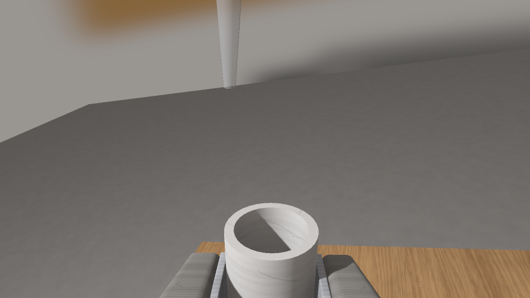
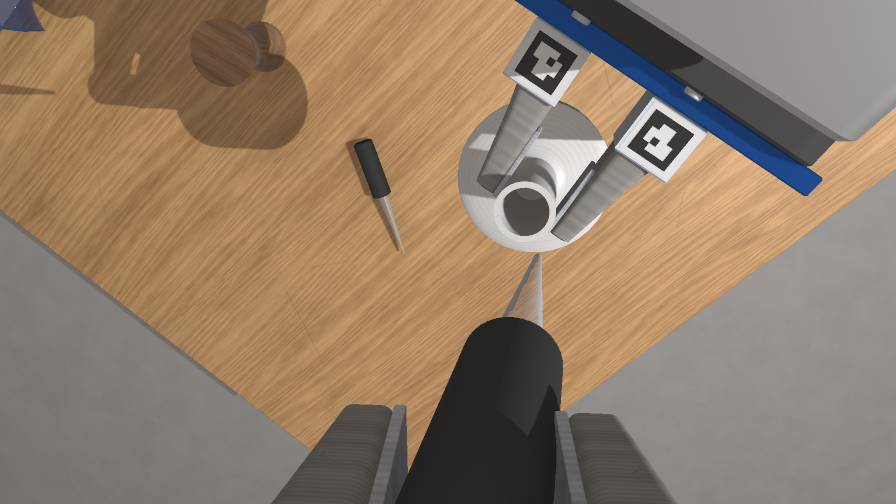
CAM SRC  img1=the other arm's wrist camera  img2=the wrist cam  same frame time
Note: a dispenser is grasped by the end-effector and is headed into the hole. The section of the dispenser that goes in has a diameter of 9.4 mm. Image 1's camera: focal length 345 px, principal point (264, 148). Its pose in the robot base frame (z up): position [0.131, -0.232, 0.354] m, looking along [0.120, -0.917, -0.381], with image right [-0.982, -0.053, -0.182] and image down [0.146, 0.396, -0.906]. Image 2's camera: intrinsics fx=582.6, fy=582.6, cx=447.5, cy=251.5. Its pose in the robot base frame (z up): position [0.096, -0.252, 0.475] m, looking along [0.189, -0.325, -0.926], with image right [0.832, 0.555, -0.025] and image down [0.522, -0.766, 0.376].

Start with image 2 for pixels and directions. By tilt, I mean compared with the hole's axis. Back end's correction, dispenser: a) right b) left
a
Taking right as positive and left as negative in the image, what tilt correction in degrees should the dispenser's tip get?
-2°
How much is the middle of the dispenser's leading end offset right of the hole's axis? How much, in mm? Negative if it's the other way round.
5
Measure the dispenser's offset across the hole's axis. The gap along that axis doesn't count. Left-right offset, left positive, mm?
-5 mm
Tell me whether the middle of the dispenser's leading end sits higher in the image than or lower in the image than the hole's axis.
Lower
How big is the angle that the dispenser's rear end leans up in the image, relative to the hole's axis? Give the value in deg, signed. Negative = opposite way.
-1
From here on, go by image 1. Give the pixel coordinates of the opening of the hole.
(271, 228)
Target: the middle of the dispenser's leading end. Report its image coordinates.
(229, 87)
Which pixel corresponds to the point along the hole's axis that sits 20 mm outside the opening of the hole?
(272, 128)
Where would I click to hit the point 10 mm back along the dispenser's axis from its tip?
(229, 22)
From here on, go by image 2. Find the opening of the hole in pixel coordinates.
(524, 212)
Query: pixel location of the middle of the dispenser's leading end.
(538, 256)
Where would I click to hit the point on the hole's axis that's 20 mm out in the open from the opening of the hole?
(520, 228)
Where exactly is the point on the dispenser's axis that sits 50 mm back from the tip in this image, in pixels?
(515, 347)
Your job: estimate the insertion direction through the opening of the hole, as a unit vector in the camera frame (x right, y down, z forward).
[0.18, -0.28, 0.94]
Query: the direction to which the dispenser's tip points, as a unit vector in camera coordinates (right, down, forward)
[0.22, -0.29, 0.93]
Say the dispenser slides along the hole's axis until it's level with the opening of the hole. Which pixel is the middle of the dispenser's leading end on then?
(541, 230)
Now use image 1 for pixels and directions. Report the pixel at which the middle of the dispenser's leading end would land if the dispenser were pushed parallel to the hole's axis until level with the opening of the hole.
(235, 222)
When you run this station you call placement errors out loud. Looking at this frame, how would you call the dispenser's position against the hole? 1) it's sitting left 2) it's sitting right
1
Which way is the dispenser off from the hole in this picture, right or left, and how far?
Left, 7 mm
